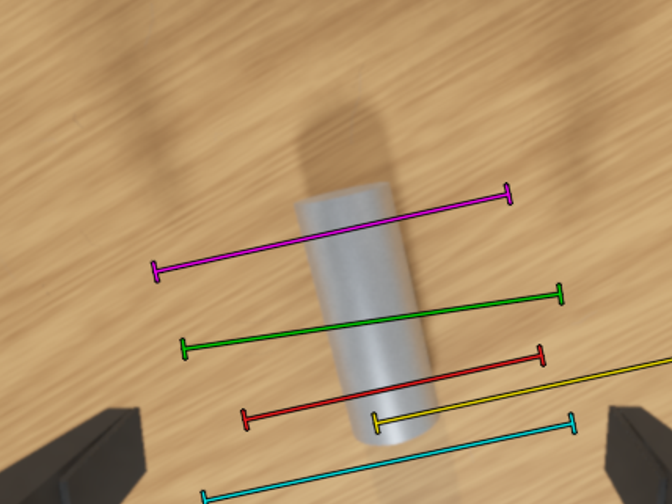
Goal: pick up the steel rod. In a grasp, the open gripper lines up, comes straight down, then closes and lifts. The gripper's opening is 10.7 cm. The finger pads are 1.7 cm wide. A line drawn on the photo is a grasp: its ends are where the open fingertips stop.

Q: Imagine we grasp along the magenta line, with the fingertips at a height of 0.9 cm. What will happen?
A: It's held firmly, and lifts cleanly.
